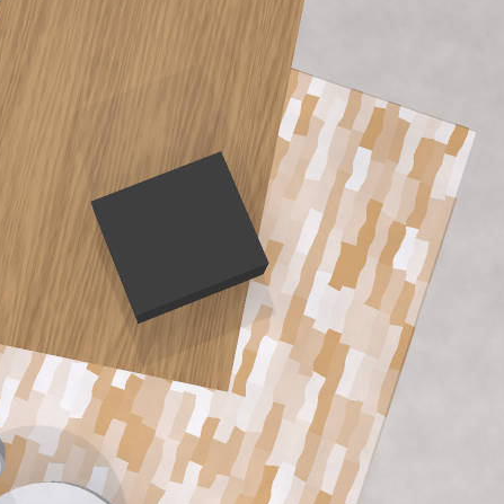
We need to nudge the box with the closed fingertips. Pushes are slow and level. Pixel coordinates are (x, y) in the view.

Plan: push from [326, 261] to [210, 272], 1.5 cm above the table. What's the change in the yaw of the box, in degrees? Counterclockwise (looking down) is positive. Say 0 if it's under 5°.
-24

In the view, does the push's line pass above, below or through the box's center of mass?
Below it

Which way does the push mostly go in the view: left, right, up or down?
left
